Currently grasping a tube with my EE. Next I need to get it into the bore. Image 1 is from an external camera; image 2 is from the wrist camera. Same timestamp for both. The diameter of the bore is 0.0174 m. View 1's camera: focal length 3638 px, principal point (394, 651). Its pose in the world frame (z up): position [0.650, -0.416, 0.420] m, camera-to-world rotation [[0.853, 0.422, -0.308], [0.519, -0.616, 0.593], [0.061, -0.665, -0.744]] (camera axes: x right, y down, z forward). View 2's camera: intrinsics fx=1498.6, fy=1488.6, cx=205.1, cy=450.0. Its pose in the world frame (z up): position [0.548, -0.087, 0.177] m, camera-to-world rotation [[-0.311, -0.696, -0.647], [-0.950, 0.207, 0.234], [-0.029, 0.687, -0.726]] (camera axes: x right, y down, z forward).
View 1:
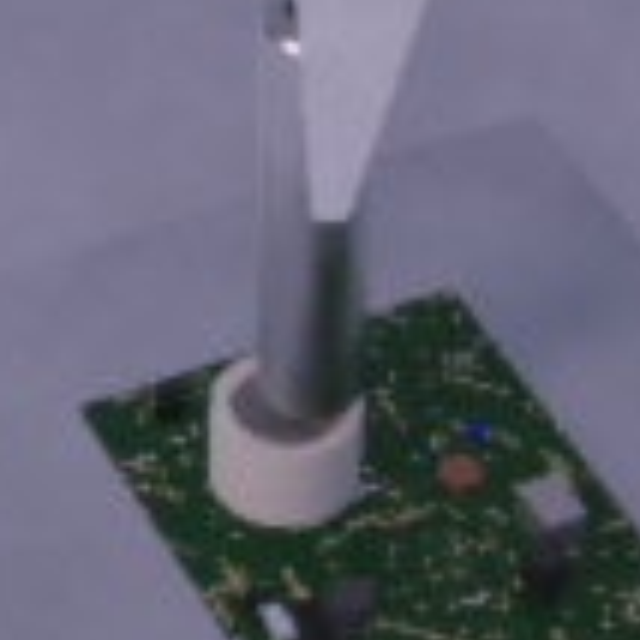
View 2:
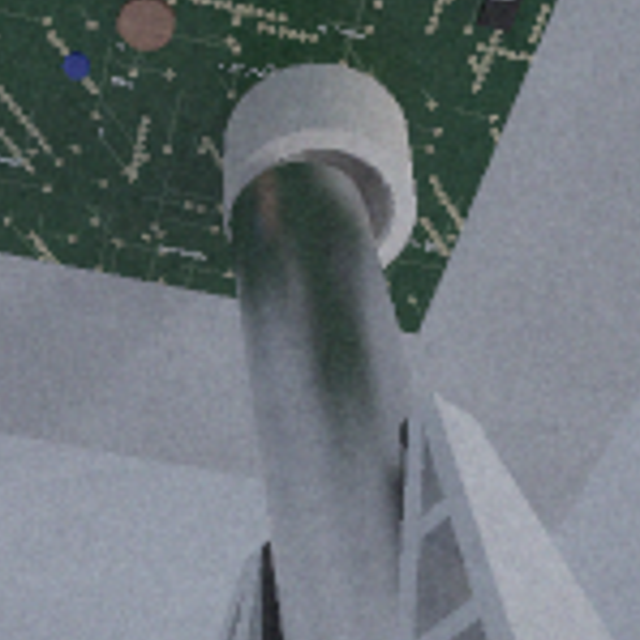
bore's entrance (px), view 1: (287, 402)
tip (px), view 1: (311, 379)
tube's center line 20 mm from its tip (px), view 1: (312, 293)
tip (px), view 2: (297, 222)
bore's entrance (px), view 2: (319, 213)
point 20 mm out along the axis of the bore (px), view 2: (323, 312)
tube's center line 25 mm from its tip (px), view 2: (322, 343)
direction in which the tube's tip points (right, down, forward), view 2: [-0.06, -0.64, 0.76]
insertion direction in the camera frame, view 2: [0.03, -0.69, 0.73]
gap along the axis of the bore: 4.9 mm
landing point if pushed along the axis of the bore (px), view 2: (296, 199)
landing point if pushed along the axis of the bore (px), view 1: (309, 402)
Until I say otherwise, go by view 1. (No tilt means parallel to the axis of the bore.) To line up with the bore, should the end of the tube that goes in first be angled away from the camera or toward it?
toward
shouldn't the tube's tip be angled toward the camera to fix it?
yes
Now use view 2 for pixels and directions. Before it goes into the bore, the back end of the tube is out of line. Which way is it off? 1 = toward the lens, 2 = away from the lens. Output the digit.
1
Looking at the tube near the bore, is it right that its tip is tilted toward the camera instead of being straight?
No
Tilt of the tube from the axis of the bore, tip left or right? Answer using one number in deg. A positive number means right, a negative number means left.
-5.3
